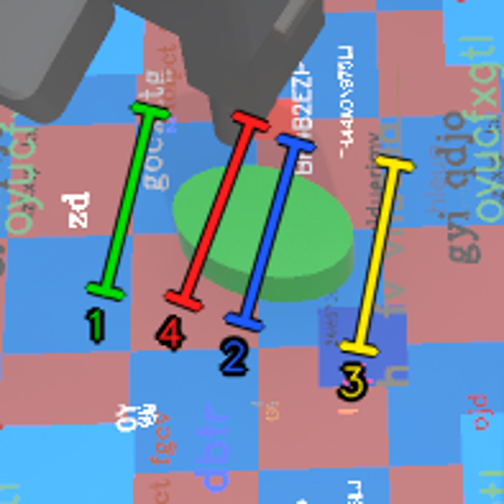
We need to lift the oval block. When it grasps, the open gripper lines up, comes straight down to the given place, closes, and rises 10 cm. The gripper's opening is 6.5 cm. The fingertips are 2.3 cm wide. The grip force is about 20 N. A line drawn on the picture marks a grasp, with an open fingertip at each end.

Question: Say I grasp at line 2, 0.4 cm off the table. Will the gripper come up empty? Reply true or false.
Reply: false
